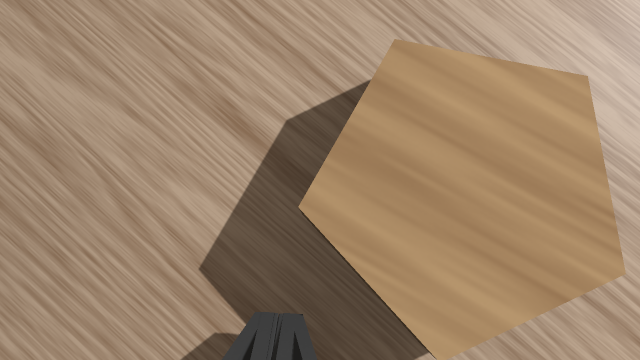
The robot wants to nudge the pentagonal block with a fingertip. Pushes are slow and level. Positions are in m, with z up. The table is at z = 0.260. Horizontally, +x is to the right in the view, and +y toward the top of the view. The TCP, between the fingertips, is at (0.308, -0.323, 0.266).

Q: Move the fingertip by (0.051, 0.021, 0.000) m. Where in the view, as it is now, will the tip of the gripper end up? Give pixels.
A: (474, 254)

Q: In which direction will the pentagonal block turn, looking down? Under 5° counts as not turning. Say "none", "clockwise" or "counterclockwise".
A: counterclockwise

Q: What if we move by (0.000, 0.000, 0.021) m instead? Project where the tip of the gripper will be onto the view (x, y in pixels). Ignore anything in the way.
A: (270, 354)
